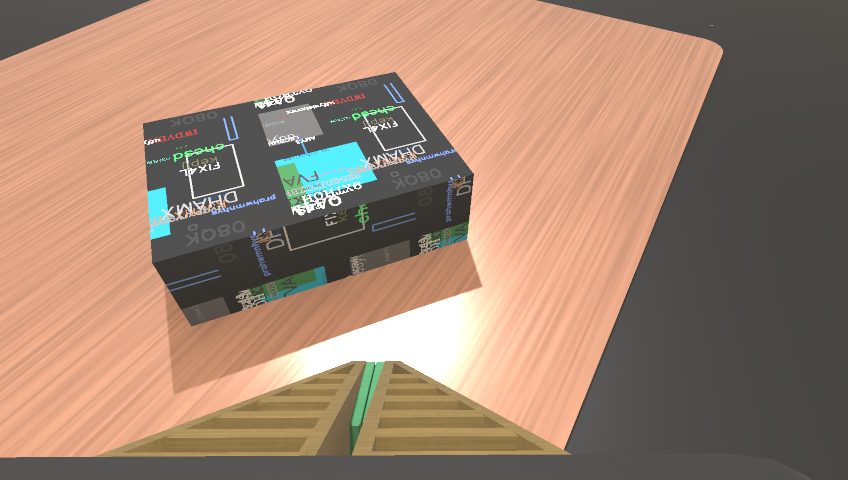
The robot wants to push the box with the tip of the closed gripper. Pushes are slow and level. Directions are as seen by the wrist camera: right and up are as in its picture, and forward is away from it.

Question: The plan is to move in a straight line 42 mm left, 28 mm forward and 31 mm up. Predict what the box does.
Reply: It slides, and turns clockwise by about 20° (seen from above).

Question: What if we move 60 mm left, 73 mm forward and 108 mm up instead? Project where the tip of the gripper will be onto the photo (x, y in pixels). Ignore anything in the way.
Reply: (236, 46)
